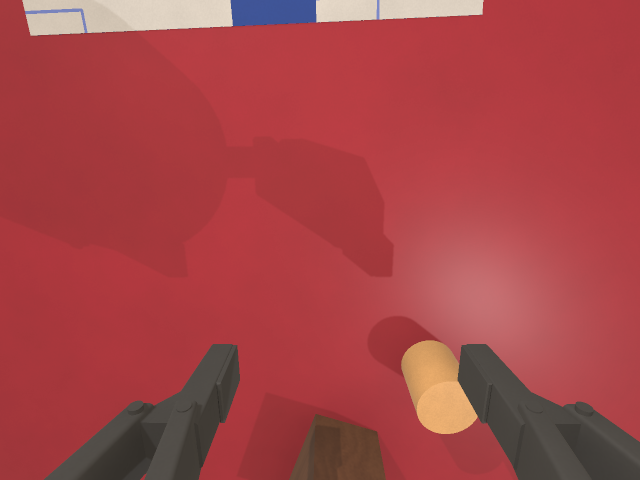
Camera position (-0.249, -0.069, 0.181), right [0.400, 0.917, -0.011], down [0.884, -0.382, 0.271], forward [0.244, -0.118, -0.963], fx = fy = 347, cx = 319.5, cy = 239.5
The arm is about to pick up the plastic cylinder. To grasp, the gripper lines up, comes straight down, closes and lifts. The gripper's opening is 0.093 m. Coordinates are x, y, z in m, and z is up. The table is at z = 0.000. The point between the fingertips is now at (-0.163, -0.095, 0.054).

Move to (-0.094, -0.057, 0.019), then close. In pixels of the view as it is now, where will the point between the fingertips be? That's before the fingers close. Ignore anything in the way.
(455, 399)

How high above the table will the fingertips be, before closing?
0.019 m

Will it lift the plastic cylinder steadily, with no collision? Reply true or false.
true

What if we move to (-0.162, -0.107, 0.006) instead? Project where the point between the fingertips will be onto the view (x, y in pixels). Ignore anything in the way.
(323, 318)

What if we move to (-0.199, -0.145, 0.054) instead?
(203, 333)

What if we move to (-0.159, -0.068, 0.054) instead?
(411, 347)

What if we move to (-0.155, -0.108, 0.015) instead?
(327, 337)

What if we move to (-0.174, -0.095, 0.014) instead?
(336, 297)

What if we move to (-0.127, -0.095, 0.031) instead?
(371, 389)

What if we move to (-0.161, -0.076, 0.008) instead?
(376, 300)
